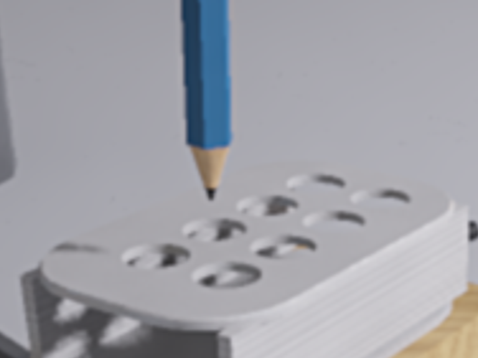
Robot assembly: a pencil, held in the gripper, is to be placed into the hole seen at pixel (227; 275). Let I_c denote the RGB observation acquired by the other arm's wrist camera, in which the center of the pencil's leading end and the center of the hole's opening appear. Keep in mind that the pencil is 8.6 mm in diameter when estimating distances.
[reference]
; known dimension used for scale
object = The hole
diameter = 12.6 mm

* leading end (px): (211, 199)
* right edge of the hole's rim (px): (262, 273)
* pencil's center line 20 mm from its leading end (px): (207, 92)
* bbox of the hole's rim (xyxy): [192, 262, 262, 288]
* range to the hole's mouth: 25.7 cm
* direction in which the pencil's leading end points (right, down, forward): [-0.07, 0.88, 0.47]
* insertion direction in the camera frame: [-0.03, 0.88, 0.47]
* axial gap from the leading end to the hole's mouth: 11.8 mm
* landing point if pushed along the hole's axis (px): (215, 259)
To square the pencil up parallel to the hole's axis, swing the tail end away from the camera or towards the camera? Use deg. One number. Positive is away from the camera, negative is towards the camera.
1
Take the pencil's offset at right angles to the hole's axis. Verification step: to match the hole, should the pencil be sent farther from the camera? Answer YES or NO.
NO
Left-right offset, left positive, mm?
2.0 mm
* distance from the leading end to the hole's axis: 8.0 mm
